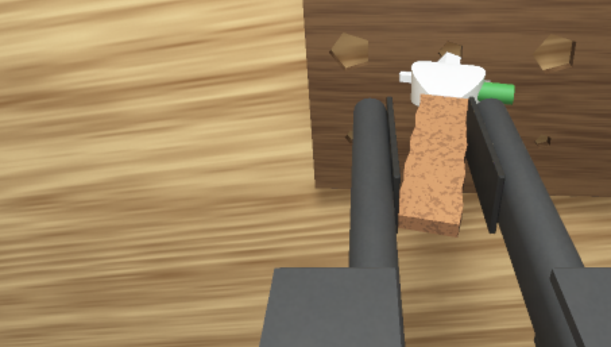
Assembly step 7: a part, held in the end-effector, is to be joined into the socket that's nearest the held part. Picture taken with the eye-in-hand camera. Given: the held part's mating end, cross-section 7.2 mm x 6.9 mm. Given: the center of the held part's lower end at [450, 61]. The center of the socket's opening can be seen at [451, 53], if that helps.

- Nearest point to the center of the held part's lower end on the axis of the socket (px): [454, 65]
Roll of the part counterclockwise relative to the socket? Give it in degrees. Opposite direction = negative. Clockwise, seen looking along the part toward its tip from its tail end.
-1
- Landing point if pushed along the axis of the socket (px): [447, 50]
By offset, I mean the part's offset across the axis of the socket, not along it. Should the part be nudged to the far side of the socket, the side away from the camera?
Yes
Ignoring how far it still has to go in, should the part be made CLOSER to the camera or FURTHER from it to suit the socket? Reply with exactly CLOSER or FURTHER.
FURTHER
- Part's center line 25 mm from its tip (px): [443, 108]
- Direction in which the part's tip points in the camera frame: [0.22, -0.51, 0.83]
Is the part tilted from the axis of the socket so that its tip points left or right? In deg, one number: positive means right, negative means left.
11
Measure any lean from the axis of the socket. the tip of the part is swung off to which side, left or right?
right
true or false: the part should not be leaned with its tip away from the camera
false
